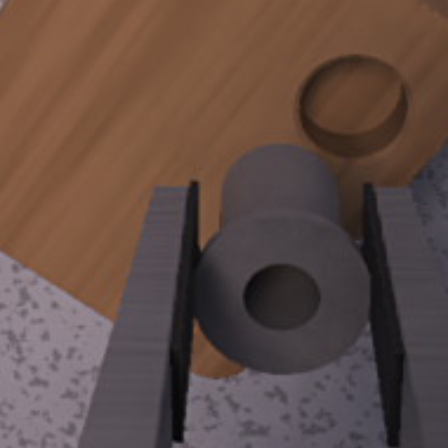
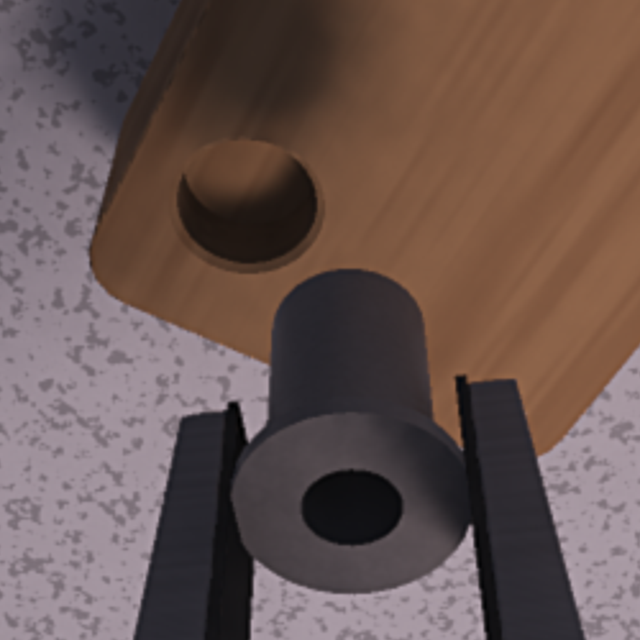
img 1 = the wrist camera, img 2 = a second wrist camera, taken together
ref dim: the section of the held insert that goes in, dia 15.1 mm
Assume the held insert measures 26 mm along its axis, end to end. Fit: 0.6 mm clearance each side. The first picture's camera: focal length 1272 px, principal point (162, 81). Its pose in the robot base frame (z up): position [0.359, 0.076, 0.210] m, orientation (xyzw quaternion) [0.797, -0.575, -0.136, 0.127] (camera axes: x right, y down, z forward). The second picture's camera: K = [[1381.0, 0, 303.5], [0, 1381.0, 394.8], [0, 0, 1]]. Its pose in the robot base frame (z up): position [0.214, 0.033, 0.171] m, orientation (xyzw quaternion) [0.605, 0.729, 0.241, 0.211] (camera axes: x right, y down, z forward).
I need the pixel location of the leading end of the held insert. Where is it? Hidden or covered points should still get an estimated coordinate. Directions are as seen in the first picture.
(278, 195)
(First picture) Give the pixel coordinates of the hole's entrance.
(353, 111)
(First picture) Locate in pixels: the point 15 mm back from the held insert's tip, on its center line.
(280, 251)
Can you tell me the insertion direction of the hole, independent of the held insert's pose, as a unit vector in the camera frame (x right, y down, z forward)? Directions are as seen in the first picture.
[0.07, -0.36, 0.93]
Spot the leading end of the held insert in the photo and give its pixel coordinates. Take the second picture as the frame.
(348, 333)
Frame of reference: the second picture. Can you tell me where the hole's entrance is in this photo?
(246, 207)
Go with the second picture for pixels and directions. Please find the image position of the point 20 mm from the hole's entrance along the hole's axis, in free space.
(237, 302)
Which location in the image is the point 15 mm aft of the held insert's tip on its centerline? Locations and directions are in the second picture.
(350, 428)
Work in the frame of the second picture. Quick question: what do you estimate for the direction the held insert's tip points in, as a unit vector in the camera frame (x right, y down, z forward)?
[0.01, -0.61, 0.80]
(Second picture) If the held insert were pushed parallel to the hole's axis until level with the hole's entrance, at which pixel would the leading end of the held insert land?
(345, 192)
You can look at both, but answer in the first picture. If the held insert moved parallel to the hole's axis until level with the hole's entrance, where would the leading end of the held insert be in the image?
(276, 112)
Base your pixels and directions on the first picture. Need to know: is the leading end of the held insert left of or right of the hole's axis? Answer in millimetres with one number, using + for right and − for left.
-11.6
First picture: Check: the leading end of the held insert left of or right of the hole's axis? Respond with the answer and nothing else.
left
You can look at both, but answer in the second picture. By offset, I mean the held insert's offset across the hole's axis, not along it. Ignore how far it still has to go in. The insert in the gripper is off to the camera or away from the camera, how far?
To the camera, 2.5 mm.
